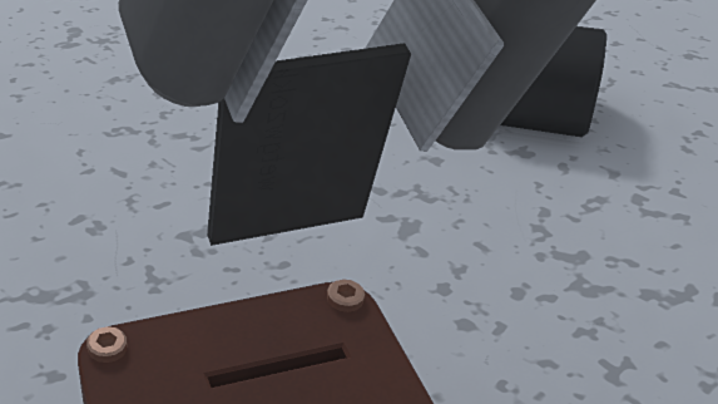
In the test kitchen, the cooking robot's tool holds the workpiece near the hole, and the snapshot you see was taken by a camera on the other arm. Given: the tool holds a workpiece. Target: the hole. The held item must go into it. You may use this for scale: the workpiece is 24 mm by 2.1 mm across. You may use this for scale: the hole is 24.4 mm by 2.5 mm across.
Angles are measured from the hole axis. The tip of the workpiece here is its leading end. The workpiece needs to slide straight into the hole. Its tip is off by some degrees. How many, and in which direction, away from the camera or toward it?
9 degrees, away from the camera.
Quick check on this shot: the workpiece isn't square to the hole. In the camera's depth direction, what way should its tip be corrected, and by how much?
Toward the camera, 9°
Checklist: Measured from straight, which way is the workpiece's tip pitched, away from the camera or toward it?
The tip is pitched 9° away from the camera.
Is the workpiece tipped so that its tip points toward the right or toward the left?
Its tip points toward the left.
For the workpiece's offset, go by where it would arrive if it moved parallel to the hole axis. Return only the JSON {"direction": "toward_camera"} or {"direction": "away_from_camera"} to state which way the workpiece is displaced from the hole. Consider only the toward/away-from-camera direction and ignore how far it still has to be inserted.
{"direction": "away_from_camera"}
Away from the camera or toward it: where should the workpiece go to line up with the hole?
Toward it
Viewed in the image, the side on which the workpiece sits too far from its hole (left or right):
Left
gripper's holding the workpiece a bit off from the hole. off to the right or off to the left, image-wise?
to the left
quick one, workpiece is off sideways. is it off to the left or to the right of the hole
to the left
